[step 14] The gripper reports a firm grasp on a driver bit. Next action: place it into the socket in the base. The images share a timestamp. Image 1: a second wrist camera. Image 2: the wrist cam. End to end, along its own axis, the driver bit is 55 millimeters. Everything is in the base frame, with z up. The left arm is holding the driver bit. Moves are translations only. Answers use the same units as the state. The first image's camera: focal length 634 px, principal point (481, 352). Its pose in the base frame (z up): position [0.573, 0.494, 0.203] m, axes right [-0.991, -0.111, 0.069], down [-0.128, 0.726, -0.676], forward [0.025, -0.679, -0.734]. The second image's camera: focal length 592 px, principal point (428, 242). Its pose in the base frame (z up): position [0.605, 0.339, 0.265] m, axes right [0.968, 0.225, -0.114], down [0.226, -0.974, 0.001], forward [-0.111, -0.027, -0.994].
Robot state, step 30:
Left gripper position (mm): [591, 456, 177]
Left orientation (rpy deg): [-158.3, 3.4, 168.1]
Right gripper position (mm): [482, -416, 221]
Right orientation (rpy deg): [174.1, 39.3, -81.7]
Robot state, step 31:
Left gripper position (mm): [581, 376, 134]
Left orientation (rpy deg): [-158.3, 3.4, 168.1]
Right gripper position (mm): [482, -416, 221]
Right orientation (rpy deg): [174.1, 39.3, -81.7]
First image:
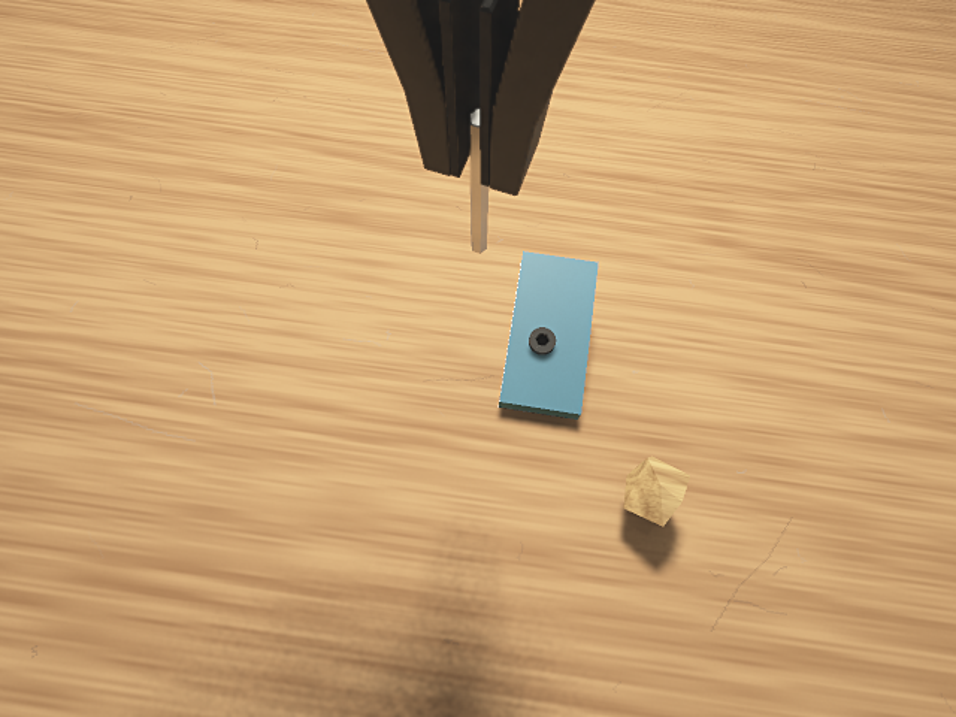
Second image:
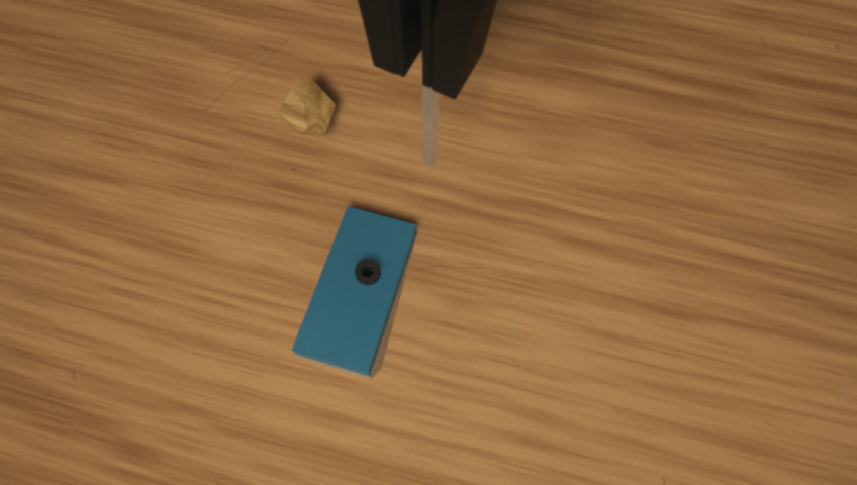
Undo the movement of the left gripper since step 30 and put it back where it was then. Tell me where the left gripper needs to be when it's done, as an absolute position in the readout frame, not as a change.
[591, 456, 177]
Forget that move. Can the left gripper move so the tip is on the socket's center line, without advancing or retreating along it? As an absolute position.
[556, 369, 138]
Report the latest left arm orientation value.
[-158.3, 3.4, 168.1]
